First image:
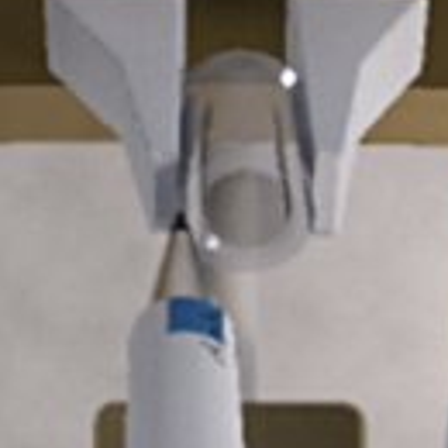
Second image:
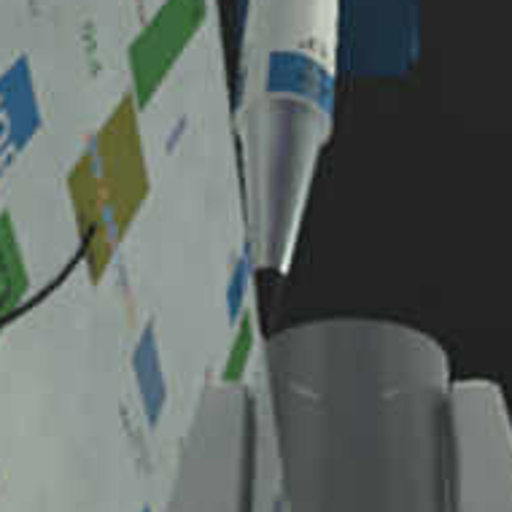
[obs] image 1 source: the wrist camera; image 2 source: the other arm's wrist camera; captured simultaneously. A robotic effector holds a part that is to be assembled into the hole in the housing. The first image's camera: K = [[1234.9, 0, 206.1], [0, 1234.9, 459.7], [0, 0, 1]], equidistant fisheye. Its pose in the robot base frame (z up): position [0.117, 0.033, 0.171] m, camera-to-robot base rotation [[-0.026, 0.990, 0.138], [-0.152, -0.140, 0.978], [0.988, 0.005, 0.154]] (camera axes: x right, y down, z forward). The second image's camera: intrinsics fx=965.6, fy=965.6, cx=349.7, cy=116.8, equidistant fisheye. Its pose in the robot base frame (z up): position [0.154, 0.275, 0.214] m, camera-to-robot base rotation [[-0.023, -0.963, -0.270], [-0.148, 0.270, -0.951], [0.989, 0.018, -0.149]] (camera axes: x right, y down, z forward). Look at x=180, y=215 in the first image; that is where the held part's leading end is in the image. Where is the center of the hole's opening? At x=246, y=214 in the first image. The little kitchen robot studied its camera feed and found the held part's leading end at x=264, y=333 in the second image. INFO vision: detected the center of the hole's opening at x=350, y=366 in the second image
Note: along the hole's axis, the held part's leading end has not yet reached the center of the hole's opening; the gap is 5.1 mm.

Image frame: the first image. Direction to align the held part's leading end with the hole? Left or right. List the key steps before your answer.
Leading end at x=180, y=215, hole at x=246, y=214
Gap along the axis ≈ 5.1 mm
Pushed straight in, it lands at x=181, y=196
Its miss has a component of 65.0 px left
Scale that way ≈ 7.55 px/mm
Offset = 65.0 / 7.55 = 8.6 mm
So: Right
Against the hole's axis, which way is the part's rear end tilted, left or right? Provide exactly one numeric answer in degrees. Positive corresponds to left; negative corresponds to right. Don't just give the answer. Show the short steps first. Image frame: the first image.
Leading end at x=180, y=215
30 mm back along its center line: x=182, y=352
If it were straight, that would be at x=176, y=350
The difference has a component of 6.1 px right
At about 9.2 px/mm, that's 6.1 / 9.2 = 0.7 mm
Its rear end leans asin(0.7 / 30) = 1° that way, so its leading end points left
So: -1
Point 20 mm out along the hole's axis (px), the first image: x=251, y=296
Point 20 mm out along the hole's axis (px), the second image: x=350, y=199
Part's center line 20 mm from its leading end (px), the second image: x=277, y=177
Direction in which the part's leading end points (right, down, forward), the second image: [-0.02, 0.75, -0.66]
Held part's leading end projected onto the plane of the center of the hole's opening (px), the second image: x=262, y=378
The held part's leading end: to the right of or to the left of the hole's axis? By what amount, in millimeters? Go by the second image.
Left, 8.5 mm
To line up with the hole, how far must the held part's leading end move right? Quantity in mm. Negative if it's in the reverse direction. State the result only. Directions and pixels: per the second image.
8.5
